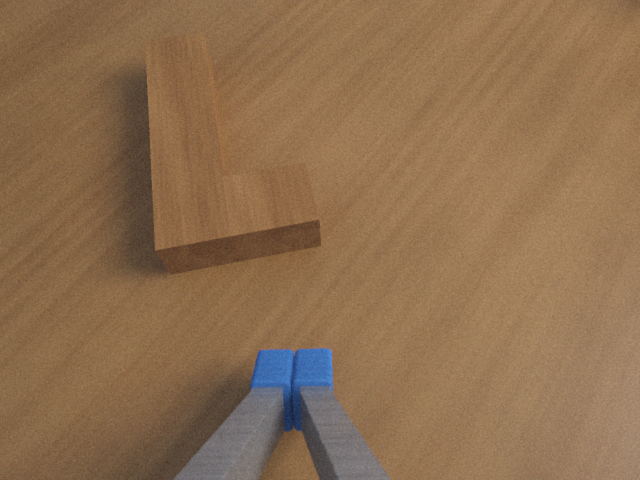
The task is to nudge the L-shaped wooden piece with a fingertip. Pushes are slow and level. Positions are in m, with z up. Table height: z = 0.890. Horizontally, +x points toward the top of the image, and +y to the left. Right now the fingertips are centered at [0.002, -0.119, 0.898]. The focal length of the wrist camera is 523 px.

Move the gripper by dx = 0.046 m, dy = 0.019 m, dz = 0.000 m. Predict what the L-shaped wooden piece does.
It slides along with almost no turn.

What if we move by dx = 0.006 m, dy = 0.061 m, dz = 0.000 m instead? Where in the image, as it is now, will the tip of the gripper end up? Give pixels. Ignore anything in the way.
[64, 350]

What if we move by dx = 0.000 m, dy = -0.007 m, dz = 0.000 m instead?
[325, 372]
